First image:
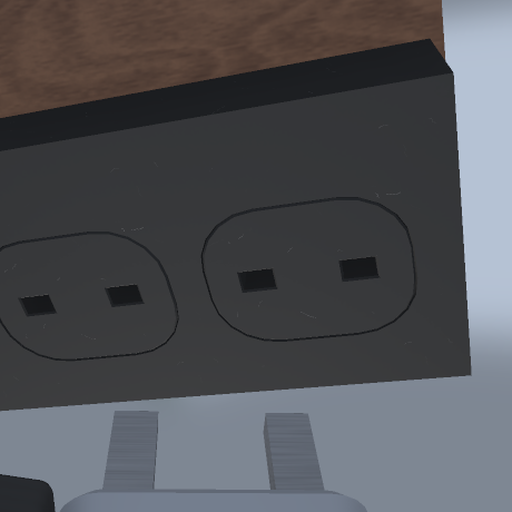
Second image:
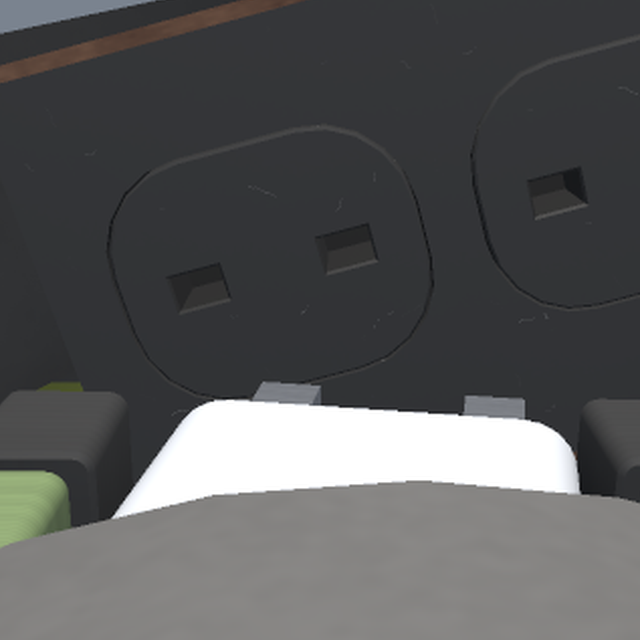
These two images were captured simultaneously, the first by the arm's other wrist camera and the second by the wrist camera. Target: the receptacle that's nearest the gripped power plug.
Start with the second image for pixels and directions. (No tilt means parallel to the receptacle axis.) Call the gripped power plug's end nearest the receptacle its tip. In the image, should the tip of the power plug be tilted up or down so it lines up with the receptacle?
down
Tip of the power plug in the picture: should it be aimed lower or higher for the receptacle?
lower
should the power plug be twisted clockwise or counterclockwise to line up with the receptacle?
counterclockwise
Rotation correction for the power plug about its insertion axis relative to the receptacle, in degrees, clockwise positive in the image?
-16
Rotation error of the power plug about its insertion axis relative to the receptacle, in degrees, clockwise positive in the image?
+16
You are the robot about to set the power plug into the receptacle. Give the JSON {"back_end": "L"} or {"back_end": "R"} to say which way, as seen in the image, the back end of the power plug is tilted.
{"back_end": "L"}
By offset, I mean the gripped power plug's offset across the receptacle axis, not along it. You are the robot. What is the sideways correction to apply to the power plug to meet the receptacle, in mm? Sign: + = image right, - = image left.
-15 mm
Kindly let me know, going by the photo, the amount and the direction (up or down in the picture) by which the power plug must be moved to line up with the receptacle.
Up, 6 mm
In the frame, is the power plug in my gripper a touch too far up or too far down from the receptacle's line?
down
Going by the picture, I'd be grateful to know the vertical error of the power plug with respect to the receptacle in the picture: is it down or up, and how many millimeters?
Down, 6 mm
